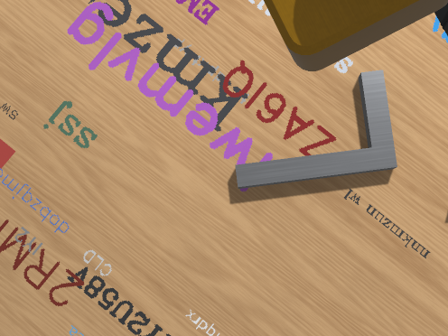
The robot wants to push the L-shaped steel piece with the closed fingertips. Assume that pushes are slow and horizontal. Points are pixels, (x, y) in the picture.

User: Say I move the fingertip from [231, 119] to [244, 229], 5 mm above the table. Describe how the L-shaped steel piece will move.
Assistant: It slides, and turns counterclockwise by about 30° (seen from above).
